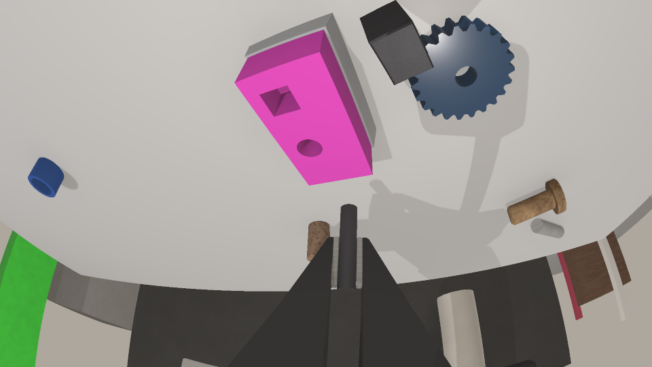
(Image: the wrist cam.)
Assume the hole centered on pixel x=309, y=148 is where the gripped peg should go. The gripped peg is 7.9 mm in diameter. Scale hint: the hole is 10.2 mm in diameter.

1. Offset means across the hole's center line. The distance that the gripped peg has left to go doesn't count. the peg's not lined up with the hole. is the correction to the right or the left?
to the left

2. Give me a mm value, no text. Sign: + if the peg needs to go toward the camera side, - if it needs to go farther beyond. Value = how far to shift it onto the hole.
32
